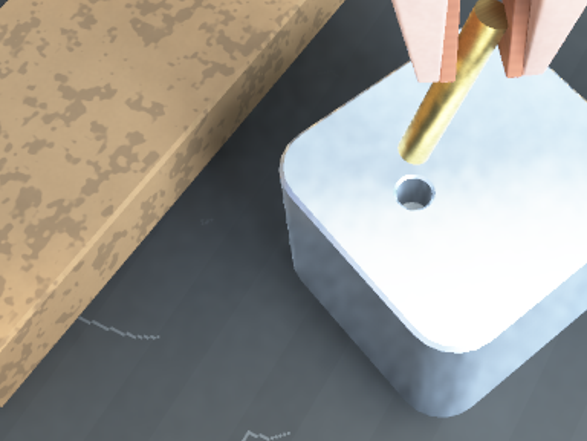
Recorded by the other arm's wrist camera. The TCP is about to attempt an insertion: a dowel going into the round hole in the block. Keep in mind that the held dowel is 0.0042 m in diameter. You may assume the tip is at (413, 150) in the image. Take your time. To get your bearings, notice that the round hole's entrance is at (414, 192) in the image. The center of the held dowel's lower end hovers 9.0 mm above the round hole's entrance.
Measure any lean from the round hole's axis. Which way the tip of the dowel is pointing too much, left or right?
It points too much to the left.

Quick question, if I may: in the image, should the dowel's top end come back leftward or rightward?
It should come back 16° leftward.

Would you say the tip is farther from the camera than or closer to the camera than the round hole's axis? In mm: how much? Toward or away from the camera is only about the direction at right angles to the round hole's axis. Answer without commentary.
1.0 mm farther

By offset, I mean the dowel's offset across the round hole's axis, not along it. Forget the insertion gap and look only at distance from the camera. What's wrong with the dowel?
Too far from the camera.

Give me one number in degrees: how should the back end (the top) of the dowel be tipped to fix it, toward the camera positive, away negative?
+4°

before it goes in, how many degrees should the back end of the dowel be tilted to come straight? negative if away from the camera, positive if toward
+4°

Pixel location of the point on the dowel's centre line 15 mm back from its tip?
(454, 80)

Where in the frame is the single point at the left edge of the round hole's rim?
(396, 190)

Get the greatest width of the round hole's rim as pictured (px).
36

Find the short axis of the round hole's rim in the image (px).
31

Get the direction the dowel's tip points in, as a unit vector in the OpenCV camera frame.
[-0.33, 0.49, 0.81]

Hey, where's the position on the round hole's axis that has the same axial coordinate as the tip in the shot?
(417, 157)

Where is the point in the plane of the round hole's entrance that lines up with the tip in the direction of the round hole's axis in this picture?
(410, 185)

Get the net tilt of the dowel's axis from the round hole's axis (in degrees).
16
